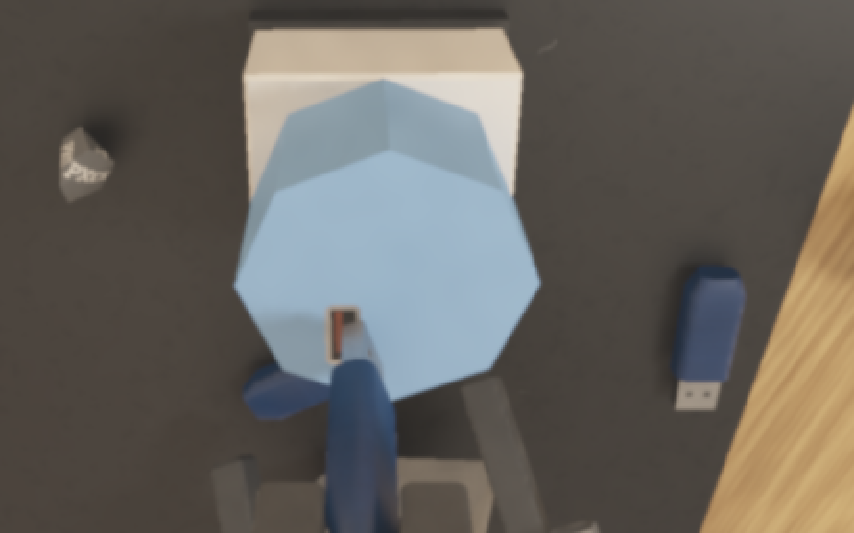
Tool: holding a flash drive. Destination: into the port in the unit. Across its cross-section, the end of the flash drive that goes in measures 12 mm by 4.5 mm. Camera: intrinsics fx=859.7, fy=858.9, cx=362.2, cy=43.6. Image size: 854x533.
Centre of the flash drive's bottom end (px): [362, 346]
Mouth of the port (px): [343, 335]
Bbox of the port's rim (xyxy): [330, 309, 355, 360]
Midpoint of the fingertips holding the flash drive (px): [362, 505]
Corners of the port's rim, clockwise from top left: [330, 309], [355, 309], [355, 360], [331, 360]
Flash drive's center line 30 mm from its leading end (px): [362, 474]
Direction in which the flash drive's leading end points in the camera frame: [0.00, -0.36, 0.93]
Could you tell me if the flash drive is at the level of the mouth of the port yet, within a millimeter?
Yes
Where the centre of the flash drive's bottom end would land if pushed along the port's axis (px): [362, 343]
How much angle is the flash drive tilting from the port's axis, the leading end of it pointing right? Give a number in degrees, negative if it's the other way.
1
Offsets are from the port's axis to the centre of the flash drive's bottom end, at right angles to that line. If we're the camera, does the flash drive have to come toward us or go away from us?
toward us
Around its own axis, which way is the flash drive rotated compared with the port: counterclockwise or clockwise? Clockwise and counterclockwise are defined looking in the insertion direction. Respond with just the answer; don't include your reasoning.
Counterclockwise
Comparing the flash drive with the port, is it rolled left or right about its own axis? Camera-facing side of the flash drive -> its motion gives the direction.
Left
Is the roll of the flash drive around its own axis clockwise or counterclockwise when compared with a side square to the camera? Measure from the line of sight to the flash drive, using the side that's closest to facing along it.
Counterclockwise
